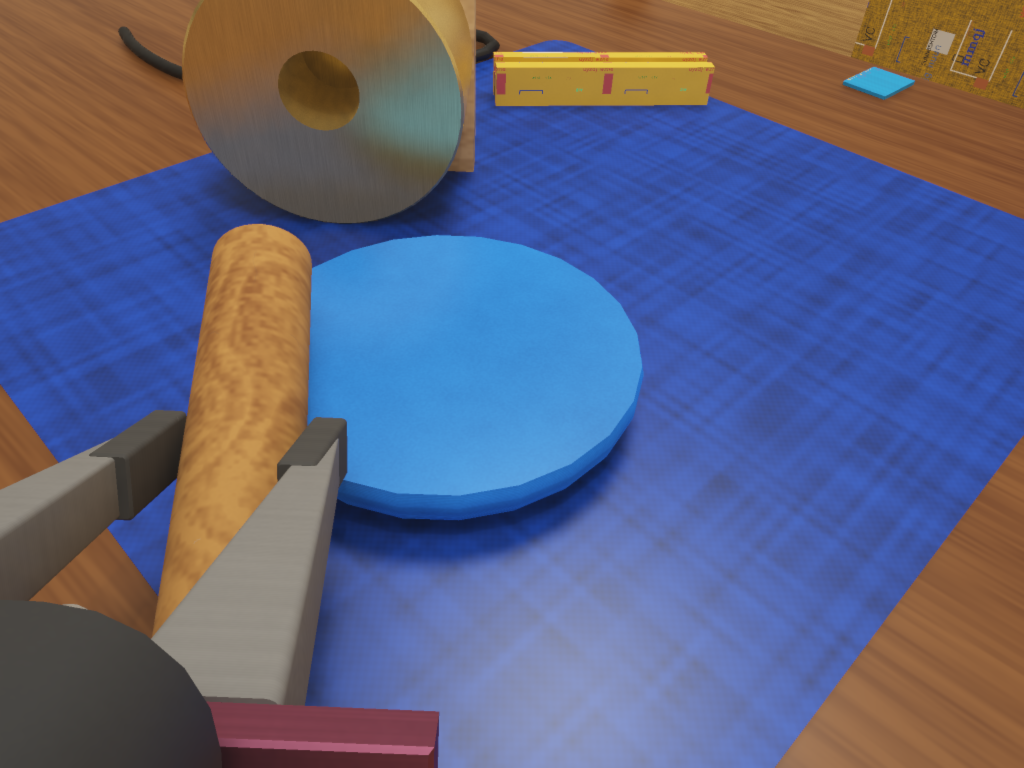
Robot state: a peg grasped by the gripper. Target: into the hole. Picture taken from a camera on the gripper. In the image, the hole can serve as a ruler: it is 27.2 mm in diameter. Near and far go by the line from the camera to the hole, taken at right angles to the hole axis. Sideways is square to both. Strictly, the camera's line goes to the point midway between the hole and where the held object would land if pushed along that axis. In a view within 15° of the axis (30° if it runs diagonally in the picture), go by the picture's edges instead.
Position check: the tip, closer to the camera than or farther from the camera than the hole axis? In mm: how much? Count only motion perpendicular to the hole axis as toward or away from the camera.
9.6 mm farther
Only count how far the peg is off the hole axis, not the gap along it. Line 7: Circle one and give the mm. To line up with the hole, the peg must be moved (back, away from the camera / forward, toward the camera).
Forward, toward the camera, 9.6 mm
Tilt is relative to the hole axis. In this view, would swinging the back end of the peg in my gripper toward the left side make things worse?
No
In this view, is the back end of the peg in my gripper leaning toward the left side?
No
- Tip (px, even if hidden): (263, 258)
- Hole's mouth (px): (319, 91)
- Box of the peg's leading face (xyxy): [221, 225, 304, 288]
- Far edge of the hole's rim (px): (303, 124)
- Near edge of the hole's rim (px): (334, 57)
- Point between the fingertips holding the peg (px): (251, 442)
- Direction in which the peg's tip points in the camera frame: [-0.15, -0.74, 0.65]
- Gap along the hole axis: 81.8 mm
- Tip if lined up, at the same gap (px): (254, 222)
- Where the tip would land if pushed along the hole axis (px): (323, 123)
